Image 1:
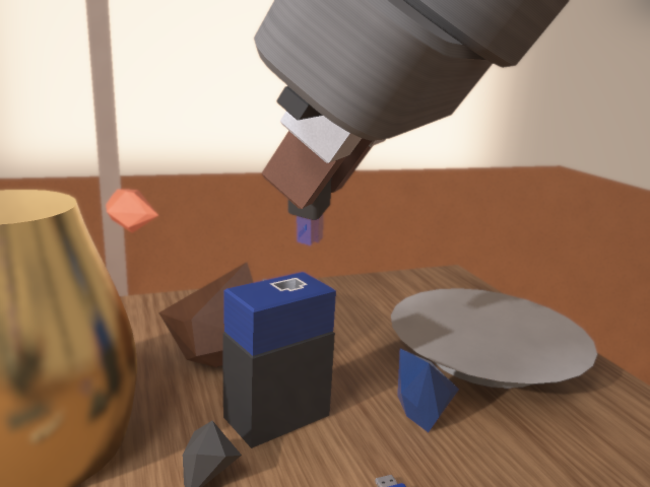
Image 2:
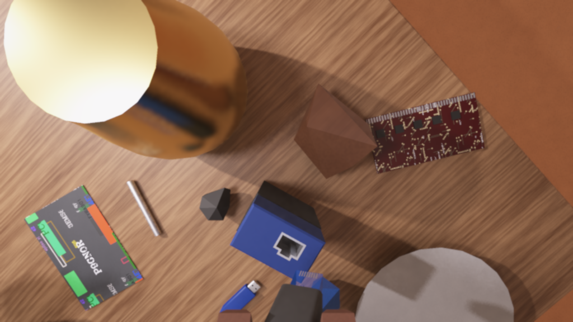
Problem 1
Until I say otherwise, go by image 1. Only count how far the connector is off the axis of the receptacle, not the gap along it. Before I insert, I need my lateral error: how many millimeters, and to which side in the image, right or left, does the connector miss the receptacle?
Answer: 8 mm, right
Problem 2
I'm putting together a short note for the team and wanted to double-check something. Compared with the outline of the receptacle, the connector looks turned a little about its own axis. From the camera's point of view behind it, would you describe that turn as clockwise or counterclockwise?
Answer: Counterclockwise
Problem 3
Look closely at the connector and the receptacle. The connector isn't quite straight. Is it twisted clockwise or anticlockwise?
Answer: anticlockwise
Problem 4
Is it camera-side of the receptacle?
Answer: No.
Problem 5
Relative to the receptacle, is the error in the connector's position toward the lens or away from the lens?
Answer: Away from the lens
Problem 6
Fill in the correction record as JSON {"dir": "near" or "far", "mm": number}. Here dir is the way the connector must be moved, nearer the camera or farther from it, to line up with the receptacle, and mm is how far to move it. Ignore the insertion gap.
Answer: {"dir": "near", "mm": 5}
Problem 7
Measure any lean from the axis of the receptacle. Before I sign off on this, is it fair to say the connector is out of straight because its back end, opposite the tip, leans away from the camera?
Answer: No
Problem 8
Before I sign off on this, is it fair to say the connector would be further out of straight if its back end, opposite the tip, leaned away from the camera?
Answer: No
